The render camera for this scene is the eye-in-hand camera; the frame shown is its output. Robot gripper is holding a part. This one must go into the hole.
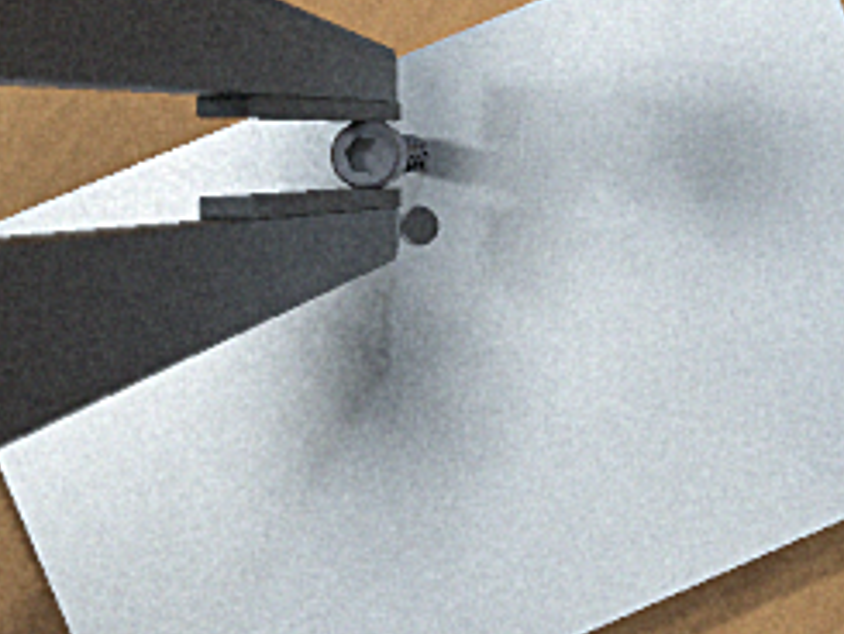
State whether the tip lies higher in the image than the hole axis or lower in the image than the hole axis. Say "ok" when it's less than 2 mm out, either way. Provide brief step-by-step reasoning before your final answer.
Tip at (409, 153), hole at (418, 226)
Gap along the axis ≈ 1.9 mm
Pushed straight in, it lands at (413, 153)
Its miss has a component of 72.3 px toward the top of the picture
Scale that way ≈ 9.7 px/mm
Offset = 72.3 / 9.7 = 7.5 mm
Answer: Higher

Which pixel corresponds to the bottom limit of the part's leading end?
(409, 173)

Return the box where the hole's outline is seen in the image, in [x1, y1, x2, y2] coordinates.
[397, 205, 439, 246]

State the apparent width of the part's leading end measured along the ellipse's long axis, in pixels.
40 px

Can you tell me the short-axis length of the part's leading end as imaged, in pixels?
39 px

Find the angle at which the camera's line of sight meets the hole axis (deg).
12°

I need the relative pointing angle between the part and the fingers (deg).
15°

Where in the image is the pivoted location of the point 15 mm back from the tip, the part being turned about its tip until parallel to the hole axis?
(375, 153)
